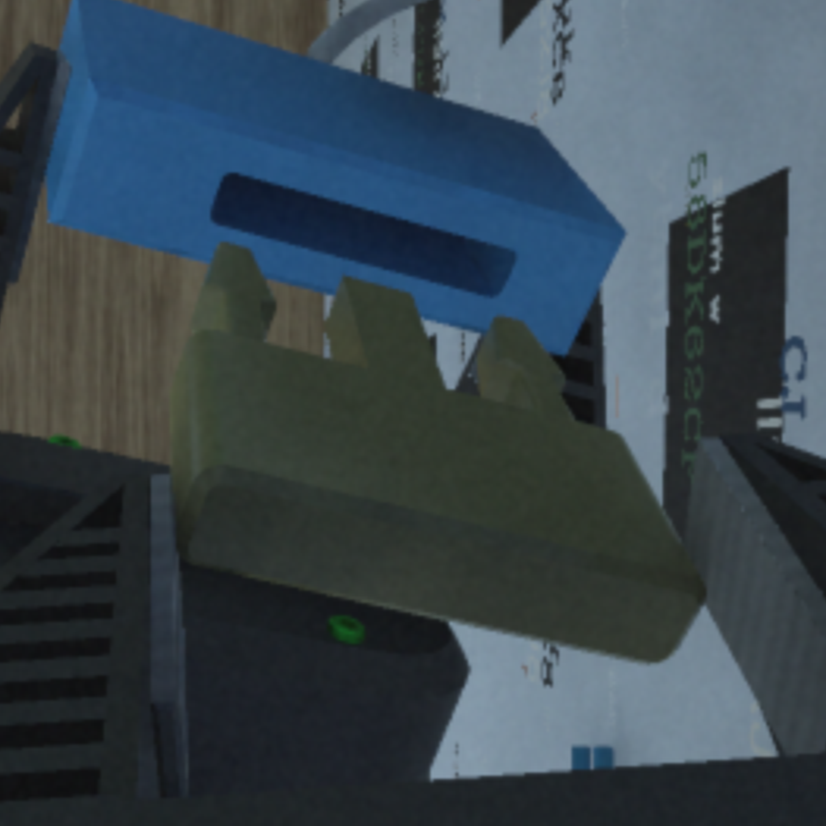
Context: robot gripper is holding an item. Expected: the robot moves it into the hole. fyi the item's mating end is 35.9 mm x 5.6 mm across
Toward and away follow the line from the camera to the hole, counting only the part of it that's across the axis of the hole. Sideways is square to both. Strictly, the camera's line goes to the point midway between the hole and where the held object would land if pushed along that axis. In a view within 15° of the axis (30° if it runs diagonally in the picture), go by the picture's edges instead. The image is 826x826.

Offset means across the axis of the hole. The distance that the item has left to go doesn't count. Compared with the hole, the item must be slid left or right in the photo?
Right

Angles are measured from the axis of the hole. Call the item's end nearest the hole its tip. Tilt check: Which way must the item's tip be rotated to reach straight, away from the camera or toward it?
The tip must be rotated 3° toward the camera.

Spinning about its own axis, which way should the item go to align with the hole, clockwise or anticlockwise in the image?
It should go clockwise.

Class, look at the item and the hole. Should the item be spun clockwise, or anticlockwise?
clockwise

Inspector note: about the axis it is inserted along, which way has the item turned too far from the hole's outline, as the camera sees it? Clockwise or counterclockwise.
counterclockwise

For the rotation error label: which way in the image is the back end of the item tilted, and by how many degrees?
Left, 3°

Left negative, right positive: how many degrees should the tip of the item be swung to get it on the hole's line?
-3°

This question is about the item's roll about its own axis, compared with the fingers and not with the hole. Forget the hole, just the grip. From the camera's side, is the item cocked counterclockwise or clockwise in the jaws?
clockwise

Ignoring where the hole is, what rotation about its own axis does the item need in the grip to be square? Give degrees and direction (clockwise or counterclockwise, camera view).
20° counterclockwise

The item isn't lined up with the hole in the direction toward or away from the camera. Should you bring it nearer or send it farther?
Farther
